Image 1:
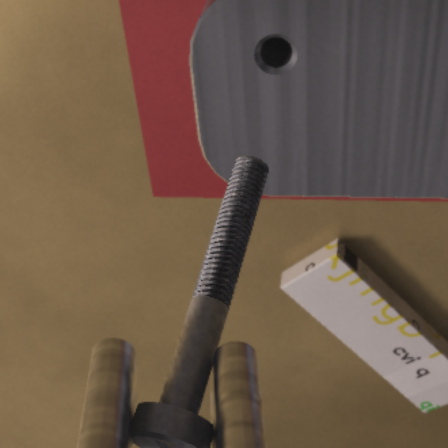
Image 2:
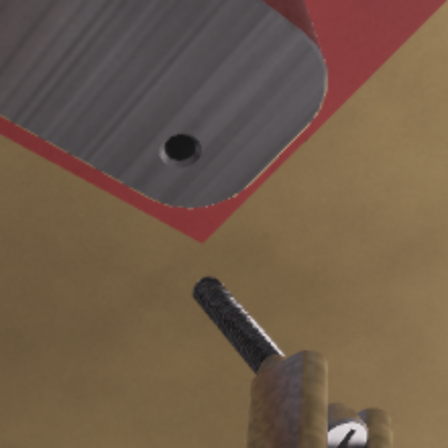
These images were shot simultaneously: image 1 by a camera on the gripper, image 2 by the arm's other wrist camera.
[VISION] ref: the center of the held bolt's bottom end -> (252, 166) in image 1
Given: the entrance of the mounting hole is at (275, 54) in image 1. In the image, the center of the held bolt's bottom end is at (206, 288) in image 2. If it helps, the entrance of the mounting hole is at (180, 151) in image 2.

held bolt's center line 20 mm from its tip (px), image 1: (203, 326)
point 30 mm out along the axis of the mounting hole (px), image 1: (248, 178)
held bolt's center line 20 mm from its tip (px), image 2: (282, 380)
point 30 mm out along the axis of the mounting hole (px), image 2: (209, 303)
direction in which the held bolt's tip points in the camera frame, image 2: [-0.51, -0.61, 0.61]
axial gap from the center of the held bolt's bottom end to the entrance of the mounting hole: 27.6 mm
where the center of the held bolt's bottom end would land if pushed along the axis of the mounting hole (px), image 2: (180, 150)
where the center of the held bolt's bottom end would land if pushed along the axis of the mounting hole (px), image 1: (276, 55)
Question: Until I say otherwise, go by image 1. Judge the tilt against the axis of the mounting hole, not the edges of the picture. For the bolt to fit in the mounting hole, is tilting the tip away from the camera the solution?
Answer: Yes
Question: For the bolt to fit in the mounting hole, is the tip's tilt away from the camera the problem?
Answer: No
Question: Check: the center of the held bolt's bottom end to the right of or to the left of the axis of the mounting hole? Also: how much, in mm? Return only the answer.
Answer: 0.1 mm right
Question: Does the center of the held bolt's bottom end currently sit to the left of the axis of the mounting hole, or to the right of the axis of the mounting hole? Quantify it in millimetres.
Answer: 0.1 mm right
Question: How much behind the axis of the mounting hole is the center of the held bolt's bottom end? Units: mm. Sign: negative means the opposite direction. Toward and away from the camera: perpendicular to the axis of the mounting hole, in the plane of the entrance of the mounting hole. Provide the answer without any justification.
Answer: 0.0
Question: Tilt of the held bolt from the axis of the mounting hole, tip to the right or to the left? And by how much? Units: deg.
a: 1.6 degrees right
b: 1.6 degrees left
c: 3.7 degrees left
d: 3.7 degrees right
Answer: d
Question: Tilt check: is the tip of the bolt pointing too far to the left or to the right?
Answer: right
